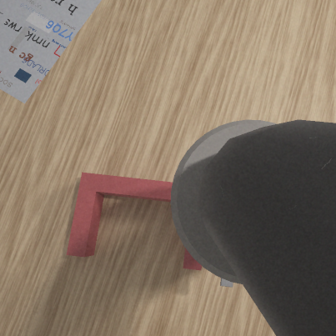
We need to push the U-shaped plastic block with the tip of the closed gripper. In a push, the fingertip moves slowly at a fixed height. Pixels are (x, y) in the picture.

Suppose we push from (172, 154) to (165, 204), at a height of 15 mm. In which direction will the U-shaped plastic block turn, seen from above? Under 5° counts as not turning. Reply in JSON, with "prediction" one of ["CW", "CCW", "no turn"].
{"prediction": "CW"}
